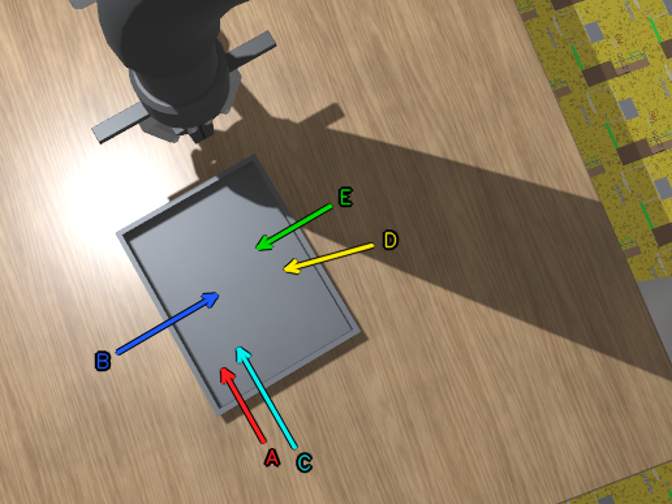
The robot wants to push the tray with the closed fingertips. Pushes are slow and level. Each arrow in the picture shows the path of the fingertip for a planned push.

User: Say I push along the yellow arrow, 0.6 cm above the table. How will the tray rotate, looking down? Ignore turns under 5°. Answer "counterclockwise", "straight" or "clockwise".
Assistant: straight
